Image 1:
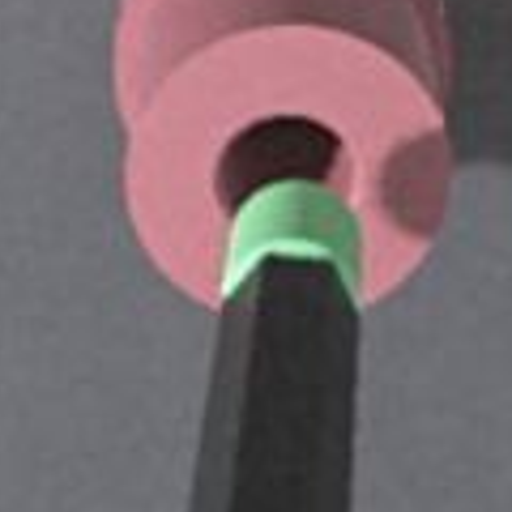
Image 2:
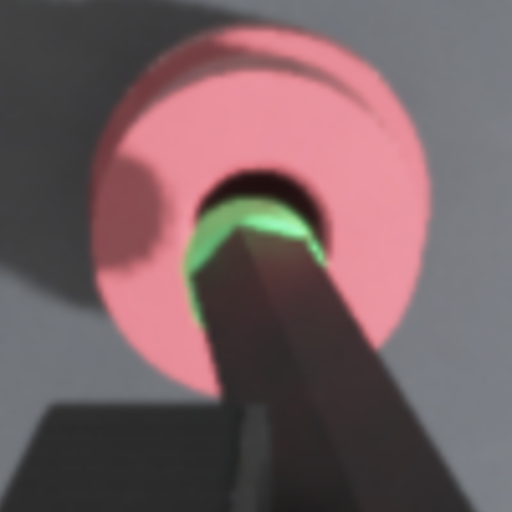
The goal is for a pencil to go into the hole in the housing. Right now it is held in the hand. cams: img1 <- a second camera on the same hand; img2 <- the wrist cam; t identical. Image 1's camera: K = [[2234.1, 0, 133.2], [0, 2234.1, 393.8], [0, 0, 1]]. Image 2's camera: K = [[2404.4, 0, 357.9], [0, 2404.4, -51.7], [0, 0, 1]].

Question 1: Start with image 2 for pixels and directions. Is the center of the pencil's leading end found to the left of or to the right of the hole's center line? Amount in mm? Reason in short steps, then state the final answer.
Leading end at (248,263), hole at (257,236)
Gap along the axis ≈ 11.4 mm
Pushed straight in, it lands at (250,242)
Its miss has a component of 7.4 px left
Scale that way ≈ 12.67 px/mm
Offset = 7.4 / 12.67 = 0.6 mm
Answer: 0.6 mm left
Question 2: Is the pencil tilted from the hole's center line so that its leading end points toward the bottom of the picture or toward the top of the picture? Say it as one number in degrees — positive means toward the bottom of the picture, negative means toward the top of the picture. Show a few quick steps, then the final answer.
Leading end at (248,263)
50 mm back along its center line: (307,406)
If it were straight, that would be at (239,404)
The difference has a component of 3.3 px toward the bottom of the picture
At about 18.61 px/mm, that's 3.3 / 18.61 = 0.2 mm
Its rear end leans asin(0.2 / 50) = 0° that way
Answer: 0
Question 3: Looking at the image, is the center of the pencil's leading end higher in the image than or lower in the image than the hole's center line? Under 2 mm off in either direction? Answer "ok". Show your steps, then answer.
Leading end at (248,263), hole at (257,236)
Gap along the axis ≈ 11.4 mm
Pushed straight in, it lands at (250,242)
Its miss has a component of 6.2 px toward the bottom of the picture
Scale that way ≈ 12.63 px/mm
Offset = 6.2 / 12.63 = 0.5 mm
Answer: ok
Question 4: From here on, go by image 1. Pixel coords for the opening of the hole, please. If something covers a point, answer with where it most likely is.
(288,179)
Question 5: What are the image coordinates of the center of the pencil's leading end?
(298,235)
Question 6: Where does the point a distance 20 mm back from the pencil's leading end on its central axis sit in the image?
(285,365)
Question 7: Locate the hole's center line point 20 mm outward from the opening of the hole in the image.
(294,294)
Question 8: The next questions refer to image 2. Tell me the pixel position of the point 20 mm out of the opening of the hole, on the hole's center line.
(255,275)
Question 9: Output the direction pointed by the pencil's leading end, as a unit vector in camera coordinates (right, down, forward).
[-0.11, -0.02, 0.99]
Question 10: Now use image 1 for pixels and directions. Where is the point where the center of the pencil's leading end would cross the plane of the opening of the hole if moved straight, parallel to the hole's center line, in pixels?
(295,173)
